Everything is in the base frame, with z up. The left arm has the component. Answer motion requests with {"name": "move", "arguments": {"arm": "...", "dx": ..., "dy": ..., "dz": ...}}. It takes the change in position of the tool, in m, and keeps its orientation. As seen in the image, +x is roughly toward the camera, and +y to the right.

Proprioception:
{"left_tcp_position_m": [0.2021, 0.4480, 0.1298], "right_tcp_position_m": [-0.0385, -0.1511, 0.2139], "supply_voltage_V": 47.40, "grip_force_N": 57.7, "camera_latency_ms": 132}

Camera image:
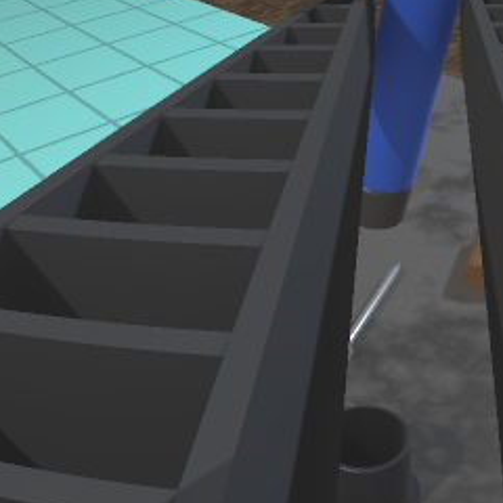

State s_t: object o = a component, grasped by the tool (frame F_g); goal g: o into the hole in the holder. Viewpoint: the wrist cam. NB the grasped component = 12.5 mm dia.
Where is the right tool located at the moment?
[-0.0385, -0.1511, 0.2139]

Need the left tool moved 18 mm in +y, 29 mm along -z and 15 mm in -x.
{"name": "move", "arguments": {"arm": "left", "dx": -0.0150, "dy": 0.0180, "dz": -0.0290}}

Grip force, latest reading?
57.7 N
